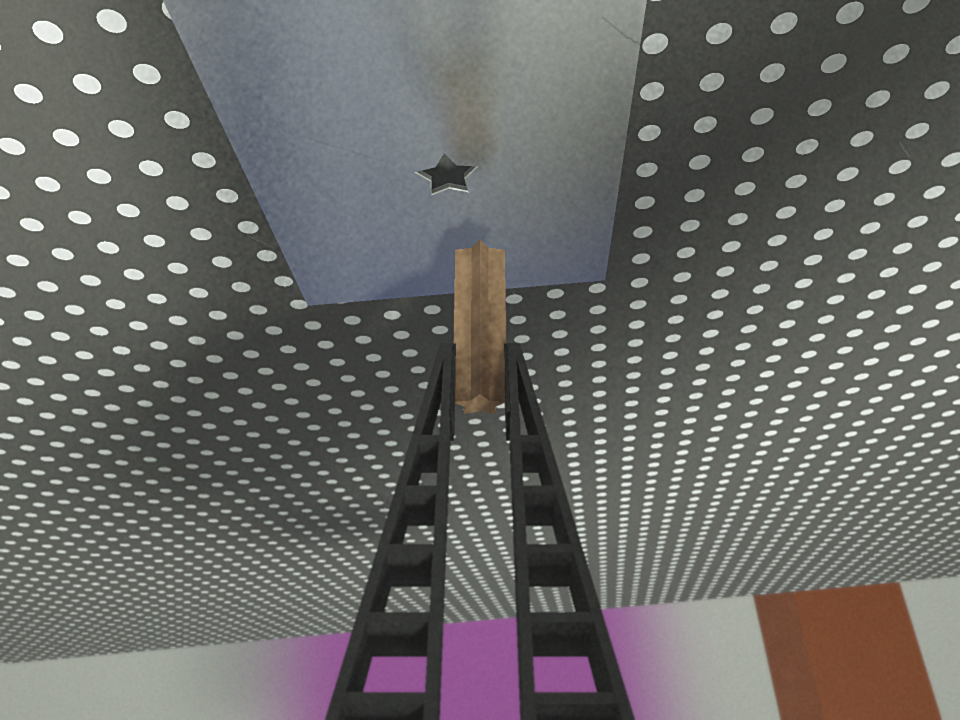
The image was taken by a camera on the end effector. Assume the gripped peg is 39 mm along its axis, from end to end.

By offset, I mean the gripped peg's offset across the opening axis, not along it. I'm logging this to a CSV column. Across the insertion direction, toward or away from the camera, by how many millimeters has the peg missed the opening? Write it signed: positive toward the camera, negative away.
-10.8
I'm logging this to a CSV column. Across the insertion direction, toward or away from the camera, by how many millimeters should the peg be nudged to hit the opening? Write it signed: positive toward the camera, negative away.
10.8
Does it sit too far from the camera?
Yes.
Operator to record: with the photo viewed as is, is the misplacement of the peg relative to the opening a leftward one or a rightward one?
Rightward
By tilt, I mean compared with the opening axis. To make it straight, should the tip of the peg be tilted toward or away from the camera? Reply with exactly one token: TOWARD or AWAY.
AWAY
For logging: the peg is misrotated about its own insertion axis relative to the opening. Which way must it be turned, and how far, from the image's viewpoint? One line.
counterclockwise 3.2 degrees
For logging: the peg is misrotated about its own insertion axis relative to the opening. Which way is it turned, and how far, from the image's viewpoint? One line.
clockwise 3.2 degrees
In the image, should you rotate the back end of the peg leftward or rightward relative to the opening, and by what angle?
Rightward, 3.7°
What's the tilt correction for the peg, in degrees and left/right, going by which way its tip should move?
3.7° left
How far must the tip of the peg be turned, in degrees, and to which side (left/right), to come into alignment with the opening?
3.7 degrees, left
